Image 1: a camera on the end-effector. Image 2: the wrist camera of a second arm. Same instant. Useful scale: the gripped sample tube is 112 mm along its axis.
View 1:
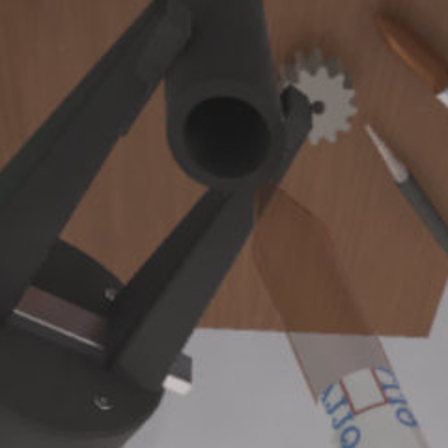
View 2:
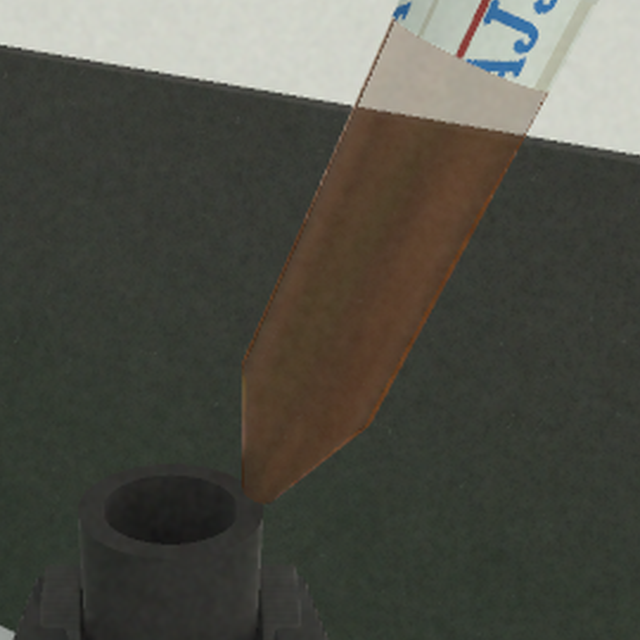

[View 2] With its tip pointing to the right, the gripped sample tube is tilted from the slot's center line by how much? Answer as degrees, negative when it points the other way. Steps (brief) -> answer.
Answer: Tip at [257, 493]
50 mm back along its center line: [441, 113]
If it were straight, that would be at [280, 77]
The difference has a component of 162.9 px to the right
At about 9.49 px/mm, that's 162.9 / 9.49 = 17.2 mm
Its rear end leans asin(17.2 / 50) = 20° that way, so its tip points to the left
So: -20
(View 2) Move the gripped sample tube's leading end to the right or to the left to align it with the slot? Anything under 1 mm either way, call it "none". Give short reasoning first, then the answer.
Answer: Tip at [257, 493], slot at [170, 508]
Gap along the axis ≈ 4.1 mm
Pushed straight in, it lands at [256, 520]
Its miss has a component of 85.7 px to the right
Scale that way ≈ 7.28 px/mm
Offset = 85.7 / 7.28 = 11.8 mm
So: left
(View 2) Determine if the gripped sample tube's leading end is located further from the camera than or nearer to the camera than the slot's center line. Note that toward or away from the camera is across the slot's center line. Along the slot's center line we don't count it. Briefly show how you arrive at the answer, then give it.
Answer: View 2: tip at [257, 493], slot at [170, 508]
View 1: tip at [265, 188], slot at [227, 138]
Let g be the gap along the axis, d the offset away from view 2's camera, and s the offset to the right in view 2
s ≈ 11.8 mm
In view 2 it looks 1.9 mm out along the axis: 0.86 g + 0.5 d - 0.02 s = 1.9
In view 1 it looks 10.4 mm out along the axis: 0.5 g - 0.67 d + 0.56 s = 10.4
Solving: g = 4.0 mm, d = -2.7 mm
So: nearer
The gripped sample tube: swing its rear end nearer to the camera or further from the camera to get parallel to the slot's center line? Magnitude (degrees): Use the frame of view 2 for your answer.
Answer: further, 2°
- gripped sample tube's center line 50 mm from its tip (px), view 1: [346, 369]
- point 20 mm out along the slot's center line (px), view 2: [170, 371]
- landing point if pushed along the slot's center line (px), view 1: [264, 178]
